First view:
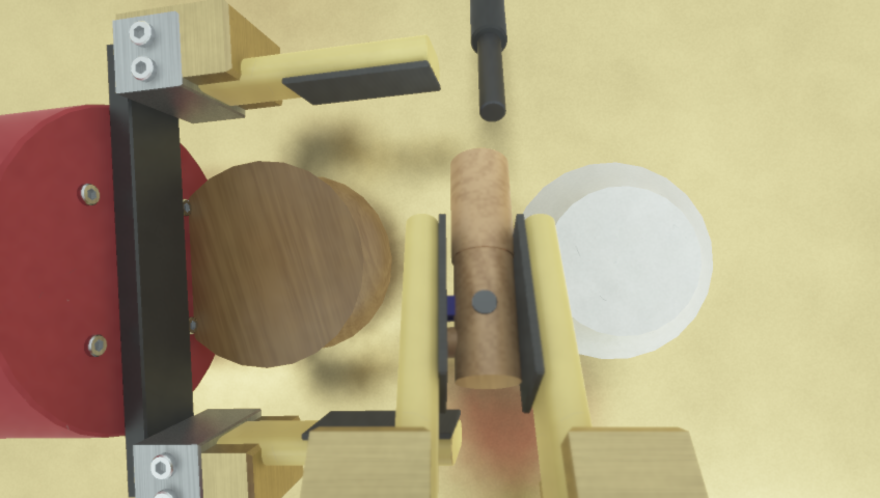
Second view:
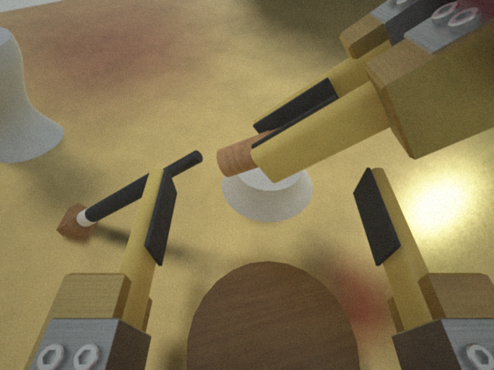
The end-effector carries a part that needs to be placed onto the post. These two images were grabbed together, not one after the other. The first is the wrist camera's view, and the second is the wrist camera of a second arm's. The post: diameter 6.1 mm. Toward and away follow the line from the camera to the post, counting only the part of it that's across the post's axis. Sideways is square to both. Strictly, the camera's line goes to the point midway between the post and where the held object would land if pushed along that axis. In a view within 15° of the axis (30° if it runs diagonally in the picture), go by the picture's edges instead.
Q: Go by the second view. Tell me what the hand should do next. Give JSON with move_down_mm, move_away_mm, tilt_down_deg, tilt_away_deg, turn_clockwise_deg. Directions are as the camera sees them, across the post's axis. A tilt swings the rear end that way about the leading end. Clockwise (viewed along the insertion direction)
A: {"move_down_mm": -8.1, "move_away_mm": -0.9, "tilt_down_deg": -7, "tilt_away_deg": -5, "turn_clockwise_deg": 0}
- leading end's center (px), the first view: (479, 165)
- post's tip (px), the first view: (492, 112)
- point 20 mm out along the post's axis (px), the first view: (496, 177)
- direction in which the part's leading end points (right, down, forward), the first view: [0.00, -0.89, 0.45]
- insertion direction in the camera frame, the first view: [0.02, -0.82, 0.58]
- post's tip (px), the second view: (198, 155)
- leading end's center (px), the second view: (223, 163)
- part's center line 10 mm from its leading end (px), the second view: (243, 156)
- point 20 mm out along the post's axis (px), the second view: (234, 136)
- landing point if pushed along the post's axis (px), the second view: (208, 171)
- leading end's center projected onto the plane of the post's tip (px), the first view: (478, 138)
